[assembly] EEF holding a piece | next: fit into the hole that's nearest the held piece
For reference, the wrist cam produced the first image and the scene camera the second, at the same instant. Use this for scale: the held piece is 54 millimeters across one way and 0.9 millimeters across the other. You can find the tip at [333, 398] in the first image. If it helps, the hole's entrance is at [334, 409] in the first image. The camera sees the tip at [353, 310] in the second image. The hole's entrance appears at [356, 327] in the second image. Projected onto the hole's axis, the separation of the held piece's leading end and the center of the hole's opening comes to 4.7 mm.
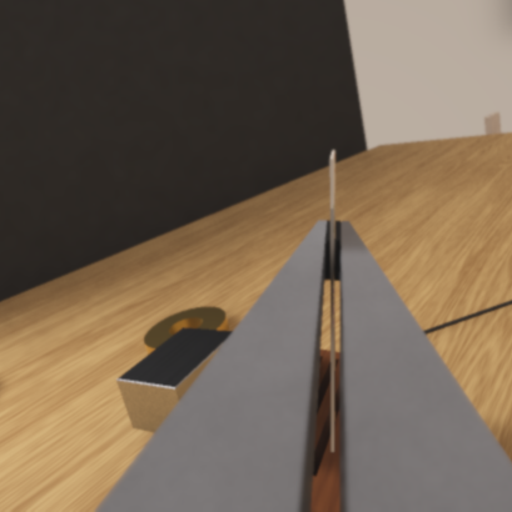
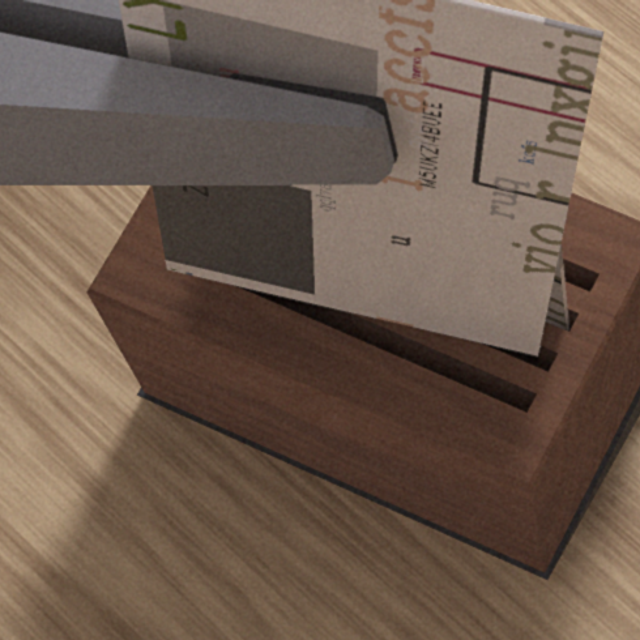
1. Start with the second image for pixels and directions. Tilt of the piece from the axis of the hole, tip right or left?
left
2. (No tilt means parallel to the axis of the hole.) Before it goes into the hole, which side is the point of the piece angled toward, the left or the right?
It's angled toward the left.
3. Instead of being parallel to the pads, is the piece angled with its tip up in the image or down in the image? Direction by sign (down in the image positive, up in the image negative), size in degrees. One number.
1
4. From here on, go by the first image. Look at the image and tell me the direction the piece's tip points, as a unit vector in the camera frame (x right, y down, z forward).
[0.00, 0.98, 0.18]
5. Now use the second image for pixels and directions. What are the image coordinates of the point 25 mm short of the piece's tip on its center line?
[353, 232]
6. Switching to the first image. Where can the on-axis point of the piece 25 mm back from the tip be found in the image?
[333, 332]
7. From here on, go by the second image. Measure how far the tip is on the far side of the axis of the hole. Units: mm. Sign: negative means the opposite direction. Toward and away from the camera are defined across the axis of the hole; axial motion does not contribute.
0.5
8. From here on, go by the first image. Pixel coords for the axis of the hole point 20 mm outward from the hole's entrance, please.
[335, 361]
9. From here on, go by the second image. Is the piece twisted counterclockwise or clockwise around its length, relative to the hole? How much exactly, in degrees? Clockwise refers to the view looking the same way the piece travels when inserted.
14° counterclockwise
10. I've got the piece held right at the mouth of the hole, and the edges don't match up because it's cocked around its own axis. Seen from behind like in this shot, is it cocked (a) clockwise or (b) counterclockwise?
b
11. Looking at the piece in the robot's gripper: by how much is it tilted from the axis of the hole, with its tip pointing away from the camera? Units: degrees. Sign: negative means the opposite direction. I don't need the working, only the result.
3
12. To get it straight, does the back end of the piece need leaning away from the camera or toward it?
Away from the camera
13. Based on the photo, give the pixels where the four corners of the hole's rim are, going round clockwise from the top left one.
[192, 244], [537, 393], [527, 412], [182, 262]
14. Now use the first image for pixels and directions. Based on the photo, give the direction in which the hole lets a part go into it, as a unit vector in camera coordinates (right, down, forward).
[-0.02, 0.95, 0.31]
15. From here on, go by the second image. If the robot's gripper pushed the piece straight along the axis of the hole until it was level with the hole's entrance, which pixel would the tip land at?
[357, 324]
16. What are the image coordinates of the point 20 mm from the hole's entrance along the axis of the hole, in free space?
[337, 266]
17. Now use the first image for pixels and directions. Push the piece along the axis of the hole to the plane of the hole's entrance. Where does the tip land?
[333, 409]
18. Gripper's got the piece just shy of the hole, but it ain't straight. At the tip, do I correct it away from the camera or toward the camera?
Away
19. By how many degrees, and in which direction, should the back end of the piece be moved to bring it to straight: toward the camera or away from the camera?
8°, toward the camera
